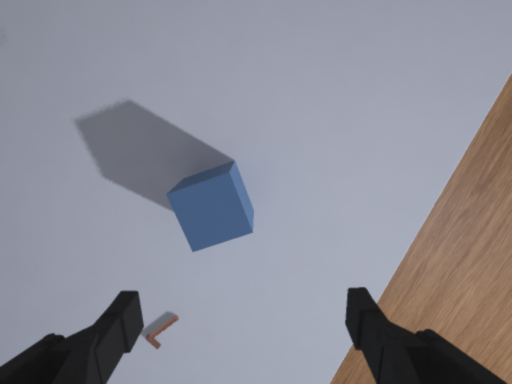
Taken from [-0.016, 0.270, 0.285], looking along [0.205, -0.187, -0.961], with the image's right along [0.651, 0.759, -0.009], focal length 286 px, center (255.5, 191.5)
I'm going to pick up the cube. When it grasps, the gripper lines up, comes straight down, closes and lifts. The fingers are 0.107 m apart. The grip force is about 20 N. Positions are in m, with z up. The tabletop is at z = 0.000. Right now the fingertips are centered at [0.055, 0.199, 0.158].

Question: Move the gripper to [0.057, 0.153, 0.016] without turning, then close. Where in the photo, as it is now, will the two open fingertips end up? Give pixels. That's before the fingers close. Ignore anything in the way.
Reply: [166, 242] and [270, 240]

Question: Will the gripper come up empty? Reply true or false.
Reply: true
